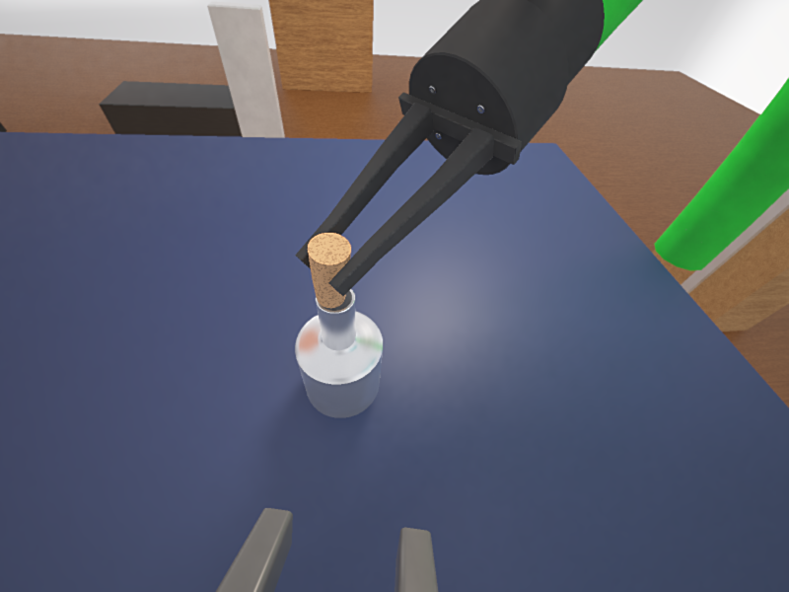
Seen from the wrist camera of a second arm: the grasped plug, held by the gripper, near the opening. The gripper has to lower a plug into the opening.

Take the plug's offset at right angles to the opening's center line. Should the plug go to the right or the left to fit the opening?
It should go to the right.
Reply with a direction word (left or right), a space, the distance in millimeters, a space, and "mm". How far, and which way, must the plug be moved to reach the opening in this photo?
right 3 mm
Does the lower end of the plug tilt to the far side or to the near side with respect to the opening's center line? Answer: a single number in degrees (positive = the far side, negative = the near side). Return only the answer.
6
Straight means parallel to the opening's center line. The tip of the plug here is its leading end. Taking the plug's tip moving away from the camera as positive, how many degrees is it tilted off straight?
6°
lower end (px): [330, 295]
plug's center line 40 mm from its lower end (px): [329, 254]
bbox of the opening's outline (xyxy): [318, 285, 352, 310]
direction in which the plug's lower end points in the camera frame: [-0.14, 0.56, 0.82]
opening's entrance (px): [335, 297]
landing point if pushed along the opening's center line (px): [331, 300]
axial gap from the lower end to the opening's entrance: 4 mm
